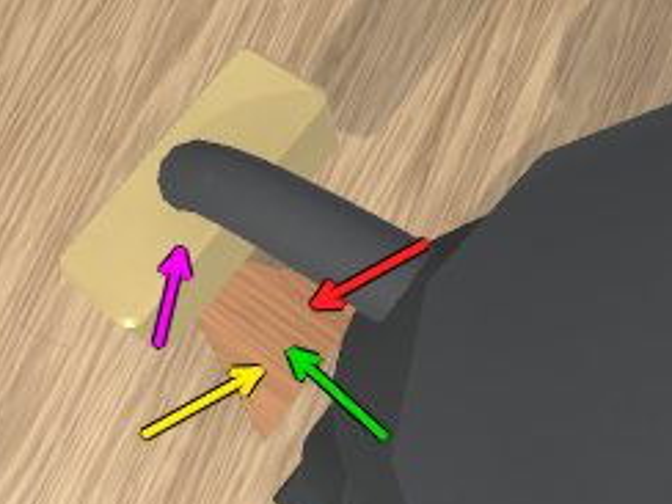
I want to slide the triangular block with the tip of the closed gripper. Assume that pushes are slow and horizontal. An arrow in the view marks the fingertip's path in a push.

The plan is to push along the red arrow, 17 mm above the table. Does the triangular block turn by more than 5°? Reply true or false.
true
